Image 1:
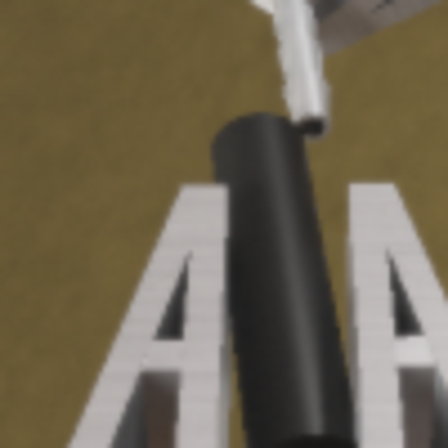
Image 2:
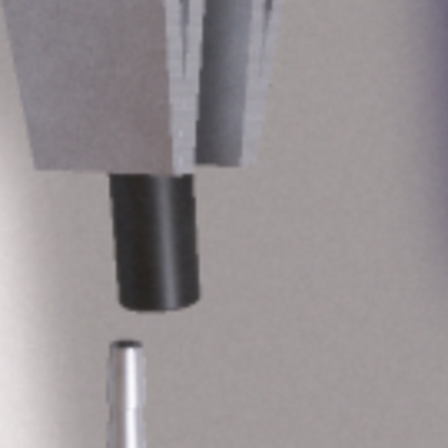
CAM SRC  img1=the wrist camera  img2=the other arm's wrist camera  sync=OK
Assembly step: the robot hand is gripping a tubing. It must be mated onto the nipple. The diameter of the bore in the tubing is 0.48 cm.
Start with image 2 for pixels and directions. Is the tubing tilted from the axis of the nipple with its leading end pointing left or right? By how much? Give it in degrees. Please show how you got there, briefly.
Leading end at [159, 302]
10 mm back along its center line: [153, 208]
If it were straight, that would be at [160, 208]
The difference has a component of 7.3 px left
At about 9.6 px/mm, that's 7.3 / 9.6 = 0.8 mm
Its tail end leans asin(0.8 / 10) = 5° that way, so its leading end points right
Answer: right, 5°
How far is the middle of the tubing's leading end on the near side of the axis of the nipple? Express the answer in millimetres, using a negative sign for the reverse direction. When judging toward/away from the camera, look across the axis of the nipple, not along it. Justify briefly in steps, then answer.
Image 2: leading end at [159, 302], nipple at [126, 344]
Image 1: leading end at [257, 146], nipple at [313, 127]
Let g be the gap along the axis, d the offset away from image 2's camera, and s the offset to the right in image 2
s ≈ 3.5 mm
In image 2 it looks 4.5 mm out along the axis: 0.95 g + 0.31 d = 4.5
In image 1 it looks -5.3 mm across the axis (right is positive): -0.92 d - 0.39 s = -5.3
Solving: g = 3.3 mm, d = 4.3 mm
Answer: -4.3
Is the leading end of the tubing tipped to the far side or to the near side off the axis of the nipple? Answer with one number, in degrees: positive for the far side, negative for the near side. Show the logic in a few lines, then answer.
If it were straight, the tubing would be seen about 74° from end-on
It's seen about 75° from end-on
Its tail end leans 75 - 74 = 1° to the far side, so its leading end points to the near side
Answer: -1
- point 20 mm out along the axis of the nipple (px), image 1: [337, 269]
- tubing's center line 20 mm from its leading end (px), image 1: [281, 307]
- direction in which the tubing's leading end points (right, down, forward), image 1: [-0.15, -0.60, 0.79]
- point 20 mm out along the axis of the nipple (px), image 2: [126, 150]
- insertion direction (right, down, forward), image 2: [0.00, 0.94, 0.33]
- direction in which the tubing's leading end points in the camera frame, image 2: [0.08, 0.95, 0.31]
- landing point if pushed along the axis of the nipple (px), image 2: [159, 332]
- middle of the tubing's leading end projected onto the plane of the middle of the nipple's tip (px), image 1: [254, 124]
